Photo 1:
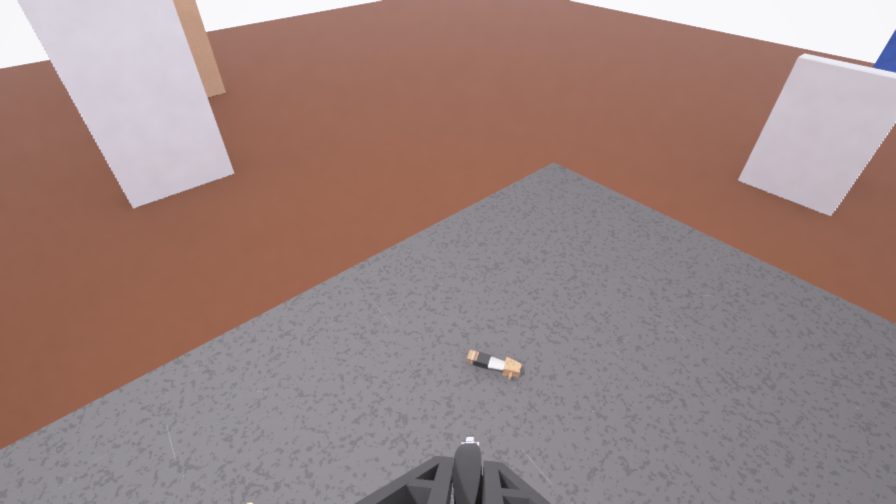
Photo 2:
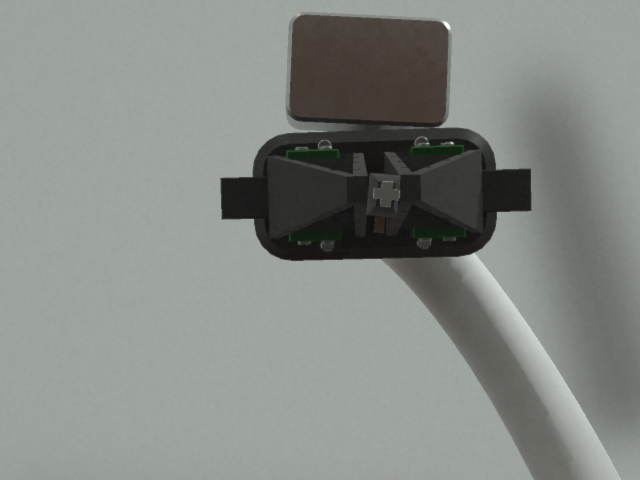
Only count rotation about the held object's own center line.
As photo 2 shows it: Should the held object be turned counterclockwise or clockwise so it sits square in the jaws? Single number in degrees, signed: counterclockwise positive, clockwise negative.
6.8
